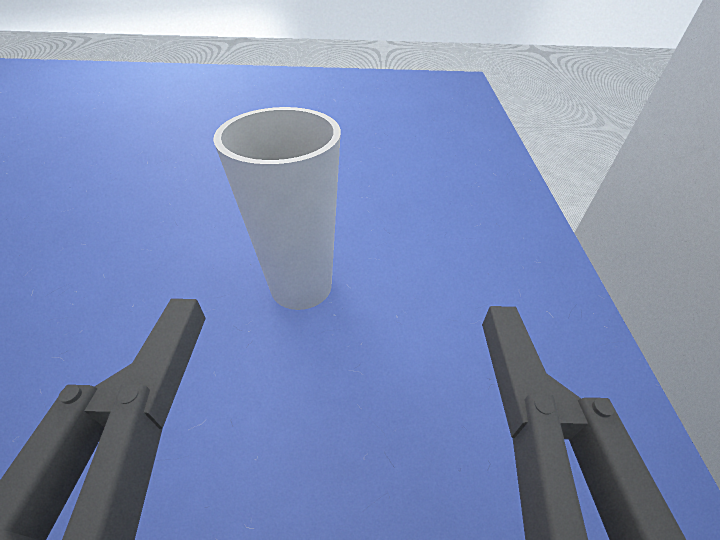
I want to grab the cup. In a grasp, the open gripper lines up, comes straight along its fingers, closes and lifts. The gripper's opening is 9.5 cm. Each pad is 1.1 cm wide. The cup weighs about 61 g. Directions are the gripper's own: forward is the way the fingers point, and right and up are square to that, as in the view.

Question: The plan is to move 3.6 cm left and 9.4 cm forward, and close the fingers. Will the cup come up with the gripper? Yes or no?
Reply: Yes

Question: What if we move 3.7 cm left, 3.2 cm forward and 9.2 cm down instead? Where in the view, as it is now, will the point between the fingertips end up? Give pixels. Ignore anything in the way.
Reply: (284, 366)

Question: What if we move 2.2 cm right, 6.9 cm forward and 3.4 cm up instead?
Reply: (406, 125)

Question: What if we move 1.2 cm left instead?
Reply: (307, 311)
